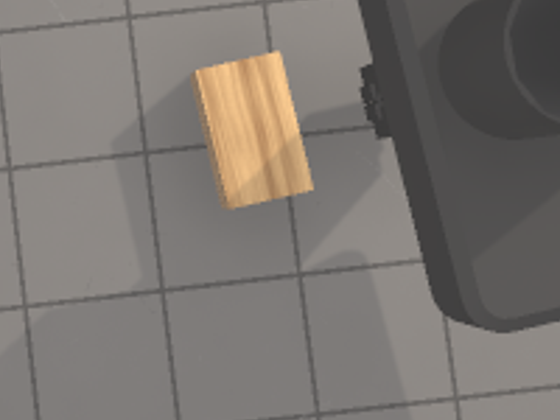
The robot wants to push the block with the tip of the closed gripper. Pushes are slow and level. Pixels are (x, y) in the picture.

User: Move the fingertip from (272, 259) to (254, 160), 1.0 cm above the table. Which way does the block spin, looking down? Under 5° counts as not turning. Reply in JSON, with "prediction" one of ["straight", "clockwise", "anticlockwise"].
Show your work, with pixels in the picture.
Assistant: In the picture, it goes mostly up.
The center of mass is at (250, 131).
The push's line passes through the center of mass.
Pushing up, through the center of mass, slides it with almost no turn.
Answer: {"prediction": "straight"}
